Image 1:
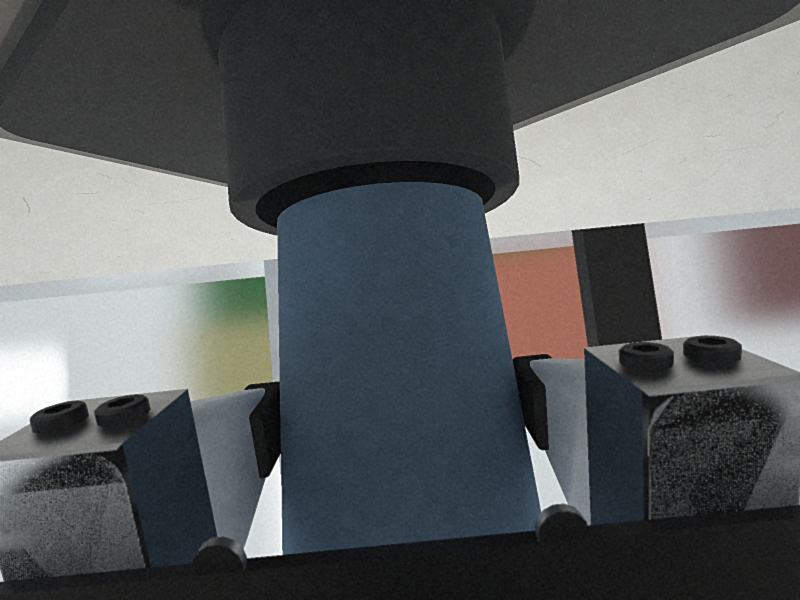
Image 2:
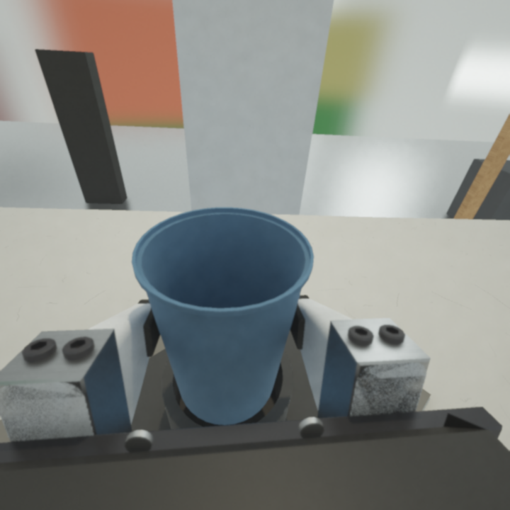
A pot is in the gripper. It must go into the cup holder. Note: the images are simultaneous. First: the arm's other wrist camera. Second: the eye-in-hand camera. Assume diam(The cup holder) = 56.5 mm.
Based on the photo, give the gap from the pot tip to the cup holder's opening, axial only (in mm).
3.6

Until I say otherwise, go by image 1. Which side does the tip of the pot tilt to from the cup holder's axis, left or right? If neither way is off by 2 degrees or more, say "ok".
ok

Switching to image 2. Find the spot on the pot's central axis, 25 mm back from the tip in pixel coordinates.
(226, 342)

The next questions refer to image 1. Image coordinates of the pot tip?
(381, 218)

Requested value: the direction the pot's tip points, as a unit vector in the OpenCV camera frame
[-0.10, -0.99, 0.09]

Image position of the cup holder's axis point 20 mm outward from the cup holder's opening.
(385, 289)

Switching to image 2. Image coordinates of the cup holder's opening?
(228, 371)

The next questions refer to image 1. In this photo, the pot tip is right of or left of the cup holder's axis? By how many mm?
0.7 mm right

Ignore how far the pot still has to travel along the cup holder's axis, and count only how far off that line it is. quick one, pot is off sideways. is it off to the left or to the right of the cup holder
to the right

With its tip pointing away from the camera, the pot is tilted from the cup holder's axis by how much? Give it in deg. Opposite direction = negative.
0.0

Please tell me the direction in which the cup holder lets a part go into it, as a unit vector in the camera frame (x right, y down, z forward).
[-0.10, -0.99, 0.09]

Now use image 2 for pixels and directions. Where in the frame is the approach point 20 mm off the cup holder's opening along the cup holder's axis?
(228, 347)

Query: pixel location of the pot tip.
(227, 373)

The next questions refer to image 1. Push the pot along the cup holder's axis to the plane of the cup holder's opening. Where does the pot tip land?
(379, 202)

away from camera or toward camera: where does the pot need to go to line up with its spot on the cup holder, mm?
away from camera, 3.6 mm

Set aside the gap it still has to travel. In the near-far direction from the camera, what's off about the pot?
It's too near the camera.

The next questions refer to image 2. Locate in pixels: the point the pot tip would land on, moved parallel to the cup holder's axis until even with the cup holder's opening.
(227, 377)

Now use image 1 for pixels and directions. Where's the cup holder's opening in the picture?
(377, 207)

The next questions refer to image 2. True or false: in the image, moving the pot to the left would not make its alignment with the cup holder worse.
False

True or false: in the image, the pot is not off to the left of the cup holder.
False
